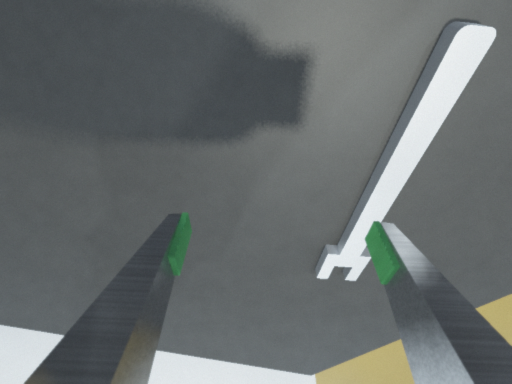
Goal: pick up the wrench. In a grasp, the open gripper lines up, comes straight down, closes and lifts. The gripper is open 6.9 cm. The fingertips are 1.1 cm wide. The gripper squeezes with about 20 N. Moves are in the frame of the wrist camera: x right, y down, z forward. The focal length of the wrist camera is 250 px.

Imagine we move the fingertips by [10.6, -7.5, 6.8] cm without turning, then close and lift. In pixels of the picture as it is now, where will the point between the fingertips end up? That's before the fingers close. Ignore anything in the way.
[431, 97]

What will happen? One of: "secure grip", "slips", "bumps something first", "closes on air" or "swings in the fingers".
swings in the fingers

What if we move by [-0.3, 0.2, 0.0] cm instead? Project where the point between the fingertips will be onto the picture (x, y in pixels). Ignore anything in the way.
[271, 229]

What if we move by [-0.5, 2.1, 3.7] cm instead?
[264, 256]

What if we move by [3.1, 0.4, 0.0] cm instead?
[359, 236]

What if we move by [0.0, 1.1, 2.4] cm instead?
[274, 242]

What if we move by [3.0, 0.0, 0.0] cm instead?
[357, 225]

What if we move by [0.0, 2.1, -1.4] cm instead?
[283, 293]

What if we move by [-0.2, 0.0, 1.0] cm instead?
[273, 222]

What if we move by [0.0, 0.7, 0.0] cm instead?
[279, 244]
